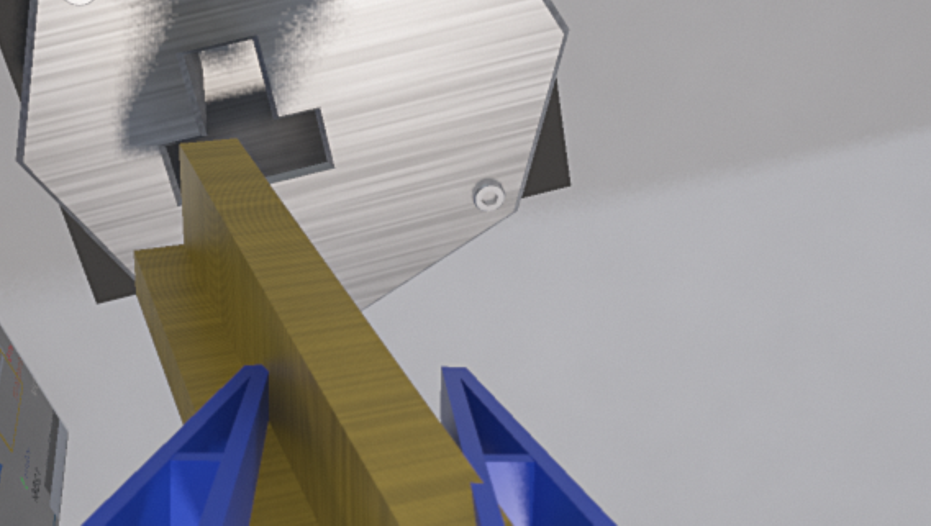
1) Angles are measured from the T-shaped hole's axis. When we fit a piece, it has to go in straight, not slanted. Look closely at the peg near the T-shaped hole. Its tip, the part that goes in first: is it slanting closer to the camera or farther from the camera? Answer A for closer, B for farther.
B
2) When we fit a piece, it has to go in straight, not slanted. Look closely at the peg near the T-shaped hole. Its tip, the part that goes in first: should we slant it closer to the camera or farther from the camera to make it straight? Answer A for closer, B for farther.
A
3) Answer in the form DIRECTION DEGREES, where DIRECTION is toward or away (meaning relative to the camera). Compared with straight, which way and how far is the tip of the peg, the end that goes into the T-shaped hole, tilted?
away 8
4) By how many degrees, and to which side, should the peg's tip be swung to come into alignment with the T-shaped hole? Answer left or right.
11 degrees, right
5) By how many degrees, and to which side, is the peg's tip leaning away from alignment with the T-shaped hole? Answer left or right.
11 degrees, left
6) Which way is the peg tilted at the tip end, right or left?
Left
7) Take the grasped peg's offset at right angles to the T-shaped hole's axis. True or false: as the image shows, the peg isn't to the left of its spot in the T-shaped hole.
False
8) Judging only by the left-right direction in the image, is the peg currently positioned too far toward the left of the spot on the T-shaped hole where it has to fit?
Yes
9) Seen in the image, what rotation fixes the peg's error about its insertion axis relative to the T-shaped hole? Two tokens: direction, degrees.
anticlockwise 13
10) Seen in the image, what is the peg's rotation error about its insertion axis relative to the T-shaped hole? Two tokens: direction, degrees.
clockwise 13
